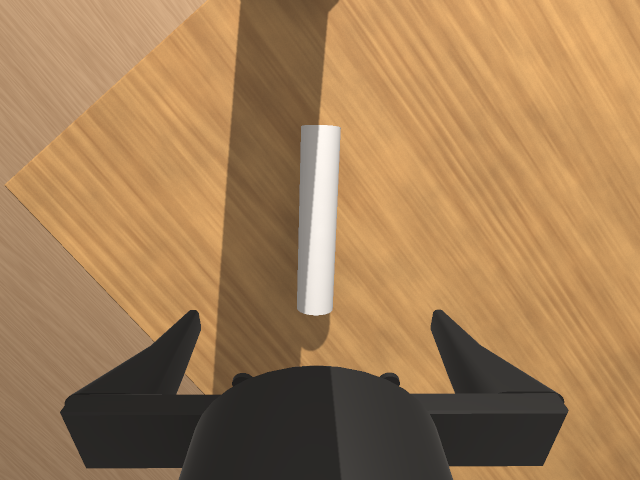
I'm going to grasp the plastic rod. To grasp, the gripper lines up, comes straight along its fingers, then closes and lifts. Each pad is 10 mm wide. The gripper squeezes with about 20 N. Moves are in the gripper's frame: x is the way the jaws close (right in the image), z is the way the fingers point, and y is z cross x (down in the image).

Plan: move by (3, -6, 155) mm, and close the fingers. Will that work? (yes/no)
yes

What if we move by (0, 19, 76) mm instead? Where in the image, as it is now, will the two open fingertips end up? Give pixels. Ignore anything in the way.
(241, 263) and (390, 263)

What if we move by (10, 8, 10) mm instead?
(232, 320) and (445, 320)

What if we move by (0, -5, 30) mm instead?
(217, 266) and (414, 266)

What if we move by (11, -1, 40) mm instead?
(247, 263) and (431, 263)

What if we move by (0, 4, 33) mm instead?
(221, 280) and (410, 280)

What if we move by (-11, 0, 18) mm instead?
(185, 292) and (393, 292)

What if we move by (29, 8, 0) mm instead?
(277, 336) and (502, 336)

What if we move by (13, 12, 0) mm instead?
(236, 343) and (458, 343)
